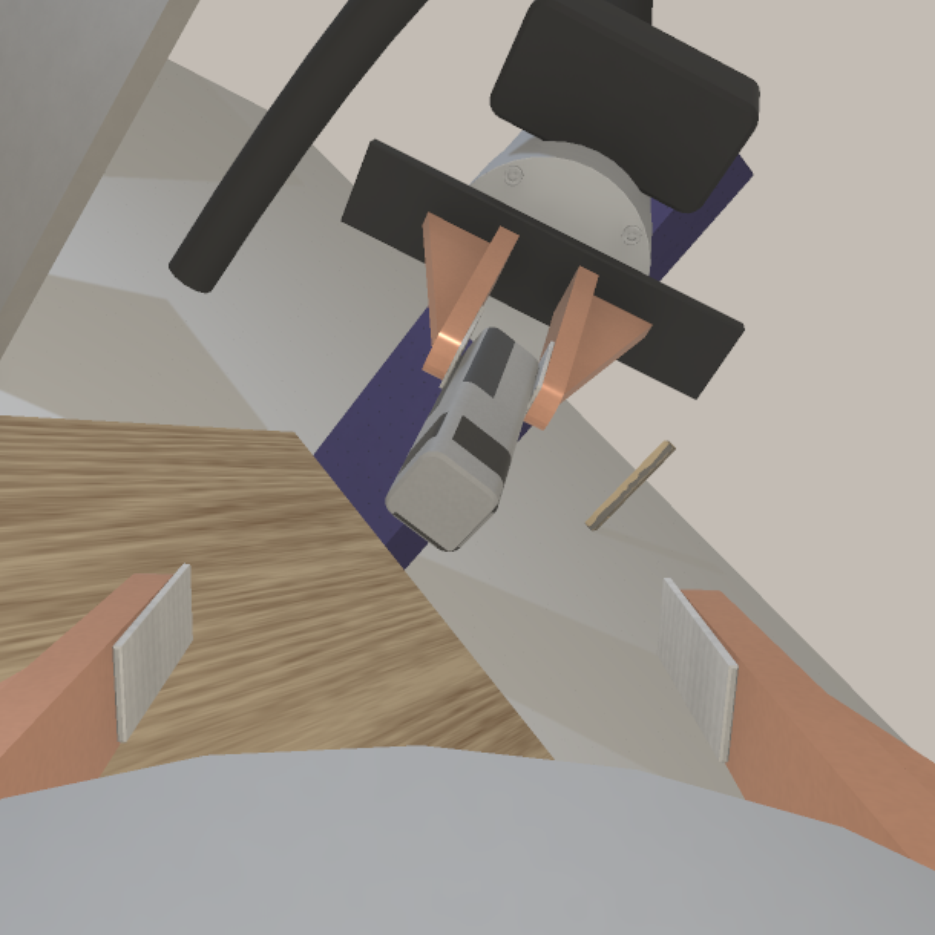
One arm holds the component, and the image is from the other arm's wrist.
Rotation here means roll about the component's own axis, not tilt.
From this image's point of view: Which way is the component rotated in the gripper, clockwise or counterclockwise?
clockwise

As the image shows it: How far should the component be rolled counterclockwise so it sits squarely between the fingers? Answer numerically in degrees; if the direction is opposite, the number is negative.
12

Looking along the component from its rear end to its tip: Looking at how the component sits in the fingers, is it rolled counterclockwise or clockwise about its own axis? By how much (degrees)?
12° counterclockwise

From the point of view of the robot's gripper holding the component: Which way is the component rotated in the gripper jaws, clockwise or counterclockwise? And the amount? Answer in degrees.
12° counterclockwise
